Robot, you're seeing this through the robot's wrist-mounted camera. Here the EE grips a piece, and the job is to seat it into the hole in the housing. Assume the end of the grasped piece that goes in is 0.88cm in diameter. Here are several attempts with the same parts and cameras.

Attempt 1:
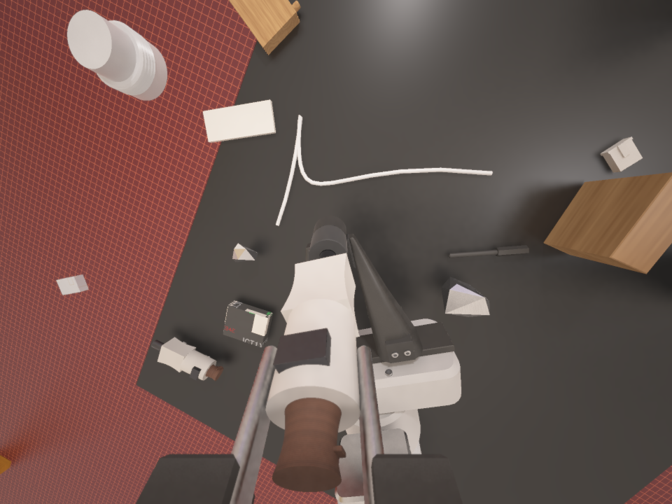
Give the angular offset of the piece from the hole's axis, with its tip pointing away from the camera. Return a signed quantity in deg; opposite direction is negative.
0.0

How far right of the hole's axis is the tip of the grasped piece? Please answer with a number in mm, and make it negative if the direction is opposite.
0.0

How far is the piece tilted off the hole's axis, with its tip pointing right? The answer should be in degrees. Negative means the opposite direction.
0.2

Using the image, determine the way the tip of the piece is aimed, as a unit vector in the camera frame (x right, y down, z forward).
[0.01, -0.51, 0.86]

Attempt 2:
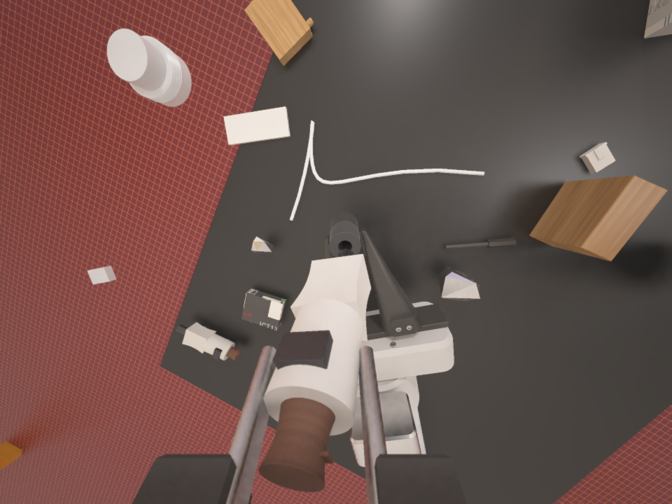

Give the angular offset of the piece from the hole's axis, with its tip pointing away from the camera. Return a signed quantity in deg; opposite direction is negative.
0.7

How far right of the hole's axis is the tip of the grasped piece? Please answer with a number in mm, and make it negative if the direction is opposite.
0.6

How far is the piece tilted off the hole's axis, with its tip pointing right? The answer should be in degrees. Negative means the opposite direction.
8.8

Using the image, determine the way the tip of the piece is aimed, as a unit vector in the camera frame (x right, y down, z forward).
[0.15, -0.52, 0.84]

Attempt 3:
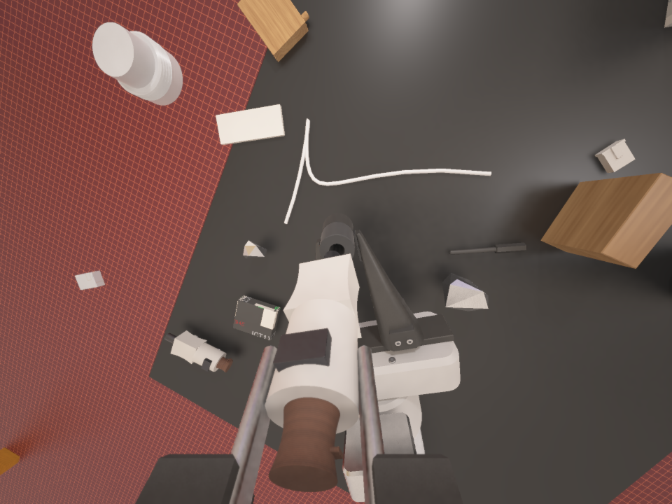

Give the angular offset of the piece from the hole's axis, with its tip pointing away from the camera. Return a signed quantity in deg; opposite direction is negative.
0.0

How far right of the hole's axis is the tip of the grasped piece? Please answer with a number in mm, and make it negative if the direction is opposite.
-2.2

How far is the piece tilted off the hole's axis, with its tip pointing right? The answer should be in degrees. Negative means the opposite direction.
1.6

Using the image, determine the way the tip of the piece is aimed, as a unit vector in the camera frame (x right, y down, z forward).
[0.04, -0.51, 0.86]

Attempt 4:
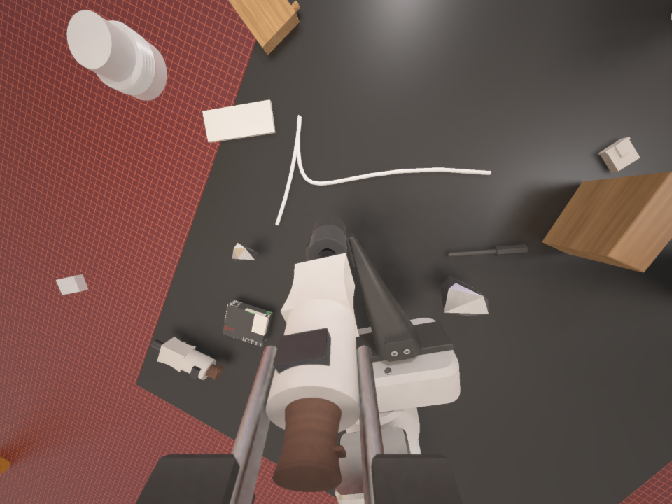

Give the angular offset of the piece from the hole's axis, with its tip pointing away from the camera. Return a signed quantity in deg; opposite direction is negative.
0.0

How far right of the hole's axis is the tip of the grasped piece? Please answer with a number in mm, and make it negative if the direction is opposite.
0.0

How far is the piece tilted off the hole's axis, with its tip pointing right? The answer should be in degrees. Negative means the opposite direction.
0.0

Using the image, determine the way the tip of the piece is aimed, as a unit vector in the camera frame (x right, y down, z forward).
[0.00, -0.51, 0.86]

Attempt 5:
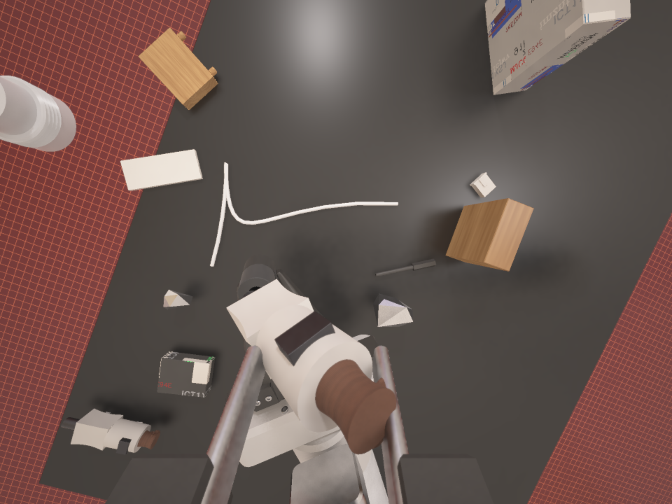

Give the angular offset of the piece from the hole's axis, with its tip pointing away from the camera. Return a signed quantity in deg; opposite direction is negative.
17.7

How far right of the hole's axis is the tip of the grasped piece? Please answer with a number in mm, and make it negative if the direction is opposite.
-2.5

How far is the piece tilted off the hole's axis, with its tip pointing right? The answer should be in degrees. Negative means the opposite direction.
-19.4

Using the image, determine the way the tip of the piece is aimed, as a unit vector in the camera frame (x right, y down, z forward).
[-0.59, -0.15, 0.79]

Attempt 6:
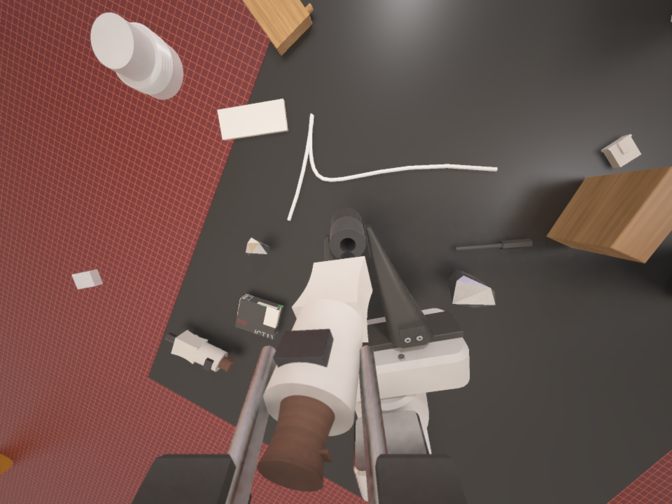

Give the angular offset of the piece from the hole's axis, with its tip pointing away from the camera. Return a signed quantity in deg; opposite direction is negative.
1.2

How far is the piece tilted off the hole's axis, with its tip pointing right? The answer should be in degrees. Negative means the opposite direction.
9.4

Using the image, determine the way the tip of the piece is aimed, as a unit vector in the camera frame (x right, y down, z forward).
[0.17, -0.50, 0.85]

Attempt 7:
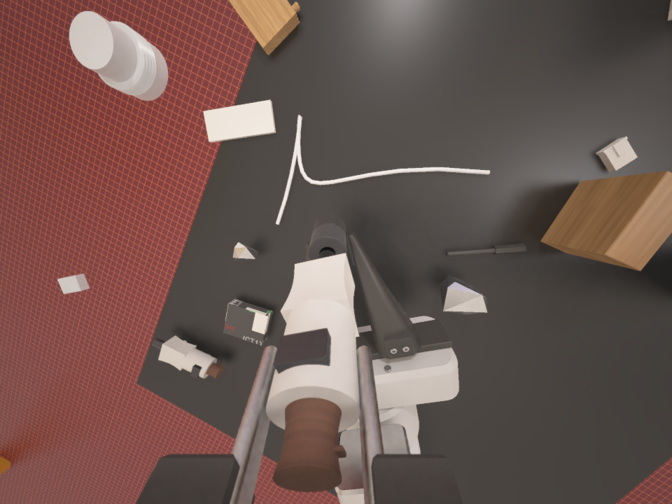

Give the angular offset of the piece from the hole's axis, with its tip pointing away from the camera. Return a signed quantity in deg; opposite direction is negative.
0.0

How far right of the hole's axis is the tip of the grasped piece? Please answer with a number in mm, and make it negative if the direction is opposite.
0.0

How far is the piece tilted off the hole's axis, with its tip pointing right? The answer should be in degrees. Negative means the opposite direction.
0.0

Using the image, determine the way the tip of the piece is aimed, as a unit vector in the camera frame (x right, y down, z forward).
[0.00, -0.51, 0.86]

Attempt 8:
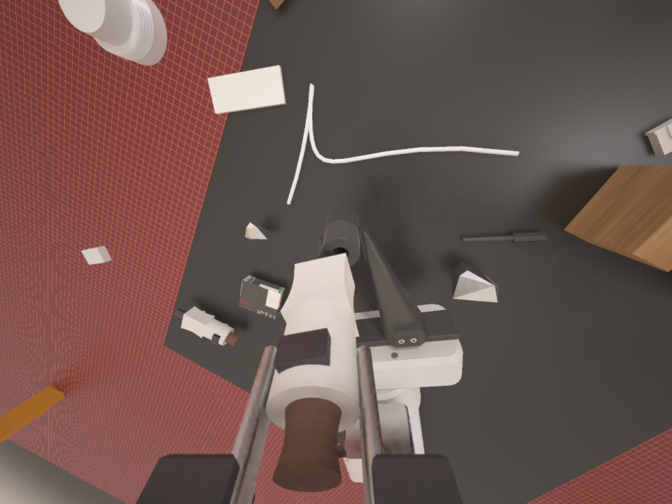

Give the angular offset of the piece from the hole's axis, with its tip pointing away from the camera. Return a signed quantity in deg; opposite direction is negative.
8.9

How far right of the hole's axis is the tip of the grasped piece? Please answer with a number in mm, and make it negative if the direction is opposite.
-6.6

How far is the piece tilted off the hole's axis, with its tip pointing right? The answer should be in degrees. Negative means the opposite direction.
-1.8

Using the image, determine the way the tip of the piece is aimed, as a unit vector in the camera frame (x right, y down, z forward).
[0.00, -0.51, 0.86]
